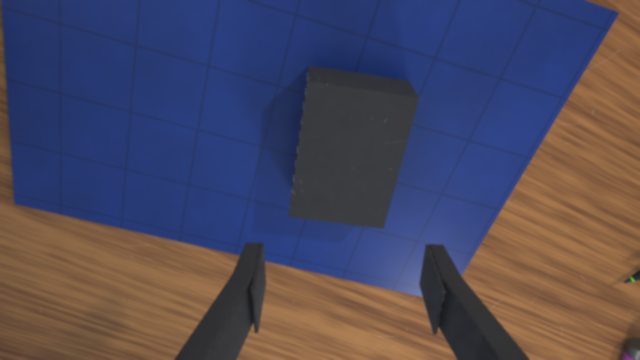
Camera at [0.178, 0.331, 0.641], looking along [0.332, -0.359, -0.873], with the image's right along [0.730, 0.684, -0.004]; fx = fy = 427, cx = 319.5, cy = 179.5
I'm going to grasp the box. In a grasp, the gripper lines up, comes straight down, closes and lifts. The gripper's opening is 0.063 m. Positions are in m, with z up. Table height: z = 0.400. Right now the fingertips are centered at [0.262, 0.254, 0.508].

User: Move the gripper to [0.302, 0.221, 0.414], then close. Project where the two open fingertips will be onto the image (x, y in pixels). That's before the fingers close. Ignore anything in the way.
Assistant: [296, 230] and [393, 231]

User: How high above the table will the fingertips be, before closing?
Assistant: 0.014 m

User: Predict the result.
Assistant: The fingers miss it, and close on air.

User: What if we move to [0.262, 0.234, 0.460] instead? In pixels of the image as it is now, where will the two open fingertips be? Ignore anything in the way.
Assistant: [250, 224] and [373, 225]

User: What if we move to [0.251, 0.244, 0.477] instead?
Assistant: [240, 219] and [375, 220]

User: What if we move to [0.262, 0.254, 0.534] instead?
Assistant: [256, 311] and [437, 313]
